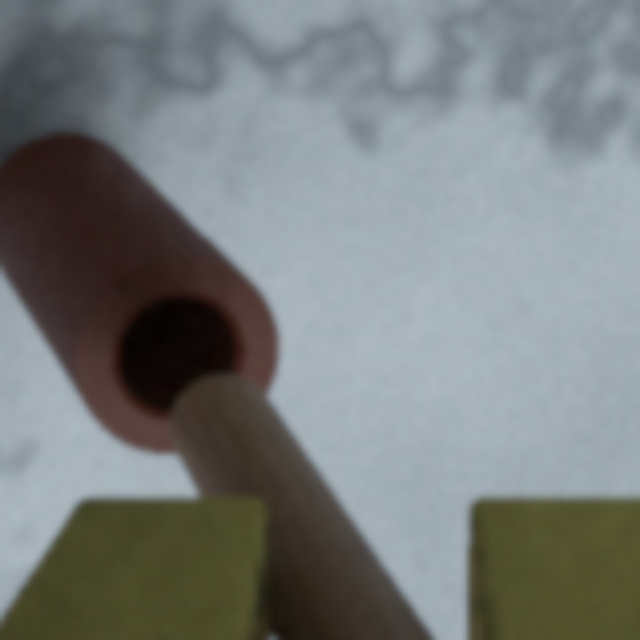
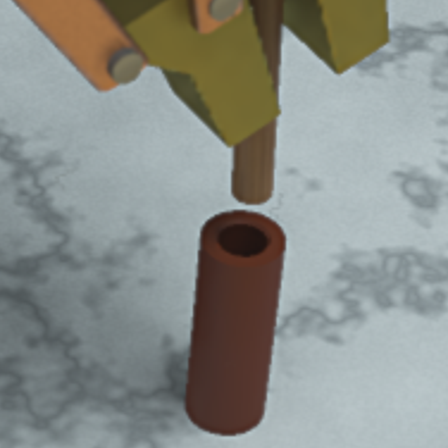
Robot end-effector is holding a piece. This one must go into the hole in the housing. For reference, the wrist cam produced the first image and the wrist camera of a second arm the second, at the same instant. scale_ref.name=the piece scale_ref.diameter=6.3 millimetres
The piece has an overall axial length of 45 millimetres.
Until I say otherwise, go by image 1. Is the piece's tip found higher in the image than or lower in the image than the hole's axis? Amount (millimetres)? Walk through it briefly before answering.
Tip at (222, 424), hole at (179, 356)
Gap along the axis ≈ 9.9 mm
Pushed straight in, it lands at (179, 371)
Its miss has a component of 14.4 px toward the bottom of the picture
Scale that way ≈ 14.99 px/mm
Offset = 14.4 / 14.99 = 1.0 mm
Answer: 1.0 mm lower
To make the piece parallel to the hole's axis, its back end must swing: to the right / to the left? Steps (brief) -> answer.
Tip at (222, 424)
20 mm back along its center line: (306, 564)
If it were straight, that would be at (329, 560)
The difference has a component of 23.1 px to the left
At about 19.34 px/mm, that's 23.1 / 19.34 = 1.2 mm
Its back end leans asin(1.2 / 20) = 3° that way, so its tip points to the right
Answer: Right
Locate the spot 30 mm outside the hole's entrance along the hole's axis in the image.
(329, 543)
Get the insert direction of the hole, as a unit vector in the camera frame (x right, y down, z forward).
[-0.33, -0.35, 0.88]
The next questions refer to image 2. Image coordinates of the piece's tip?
(252, 191)
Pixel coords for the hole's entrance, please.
(243, 238)
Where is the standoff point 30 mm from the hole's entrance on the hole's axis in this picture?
(260, 77)
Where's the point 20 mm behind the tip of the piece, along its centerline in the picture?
(257, 84)
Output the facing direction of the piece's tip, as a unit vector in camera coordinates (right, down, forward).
[0.00, 0.66, 0.75]
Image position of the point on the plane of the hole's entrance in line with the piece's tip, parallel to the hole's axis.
(246, 241)
